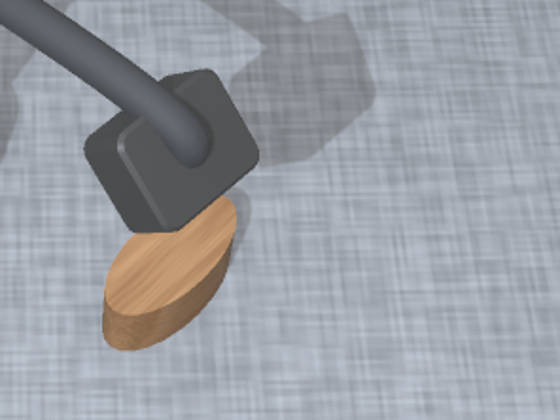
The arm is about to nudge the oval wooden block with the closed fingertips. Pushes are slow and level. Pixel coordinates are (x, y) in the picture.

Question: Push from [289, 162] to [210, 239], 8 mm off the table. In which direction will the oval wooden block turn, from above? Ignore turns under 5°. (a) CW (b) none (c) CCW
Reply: b
